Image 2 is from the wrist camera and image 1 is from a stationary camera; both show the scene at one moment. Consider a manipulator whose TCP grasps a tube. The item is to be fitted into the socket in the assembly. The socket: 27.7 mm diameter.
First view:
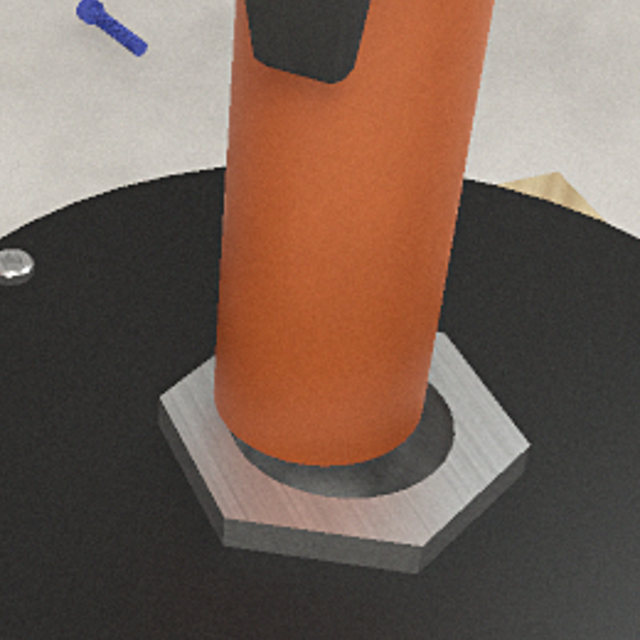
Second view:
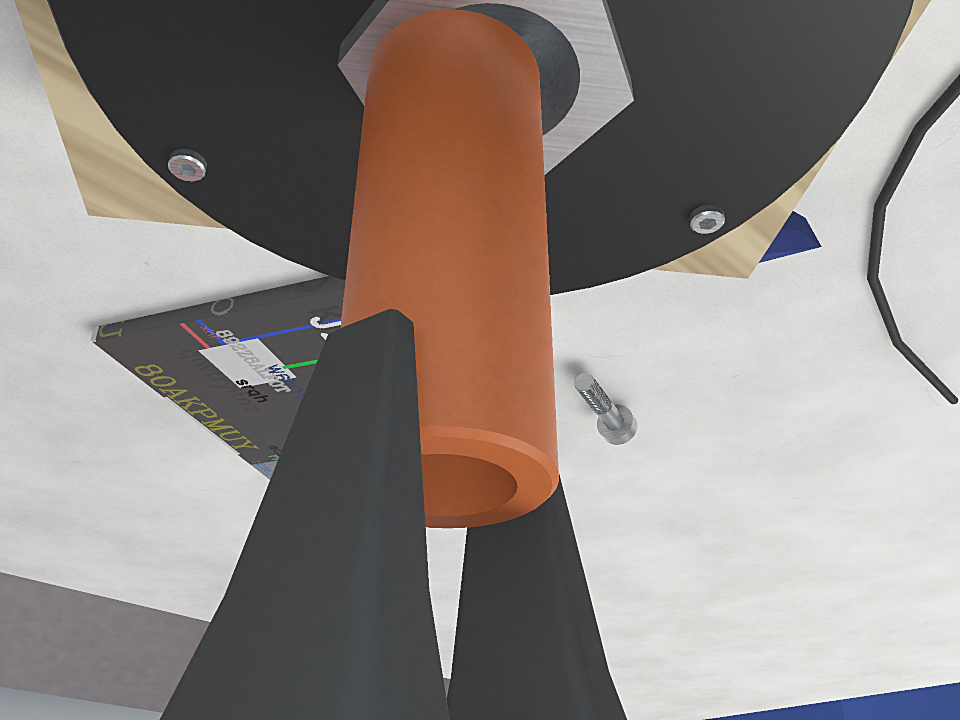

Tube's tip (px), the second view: (454, 84)
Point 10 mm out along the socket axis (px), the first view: (348, 358)

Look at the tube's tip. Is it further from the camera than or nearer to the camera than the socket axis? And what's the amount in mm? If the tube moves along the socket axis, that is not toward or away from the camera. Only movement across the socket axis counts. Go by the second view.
0.2 mm further

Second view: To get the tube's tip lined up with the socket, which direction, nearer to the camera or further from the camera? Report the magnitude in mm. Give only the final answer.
0.2 mm nearer
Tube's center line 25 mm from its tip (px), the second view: (450, 207)
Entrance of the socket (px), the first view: (340, 420)
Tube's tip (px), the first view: (317, 395)

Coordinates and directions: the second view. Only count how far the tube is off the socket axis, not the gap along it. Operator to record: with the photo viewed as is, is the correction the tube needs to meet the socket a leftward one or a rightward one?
Rightward

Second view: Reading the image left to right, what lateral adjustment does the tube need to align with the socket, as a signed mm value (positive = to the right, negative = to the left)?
+5.3 mm
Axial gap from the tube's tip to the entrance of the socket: 0.1 mm
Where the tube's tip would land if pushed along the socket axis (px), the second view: (454, 83)
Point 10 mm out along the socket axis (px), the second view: (488, 129)
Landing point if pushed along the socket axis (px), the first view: (317, 395)
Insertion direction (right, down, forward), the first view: [0.04, 0.71, 0.71]
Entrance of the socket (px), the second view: (488, 83)

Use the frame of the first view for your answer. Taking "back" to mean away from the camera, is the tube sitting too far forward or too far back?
too far back

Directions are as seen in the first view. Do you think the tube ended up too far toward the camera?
No
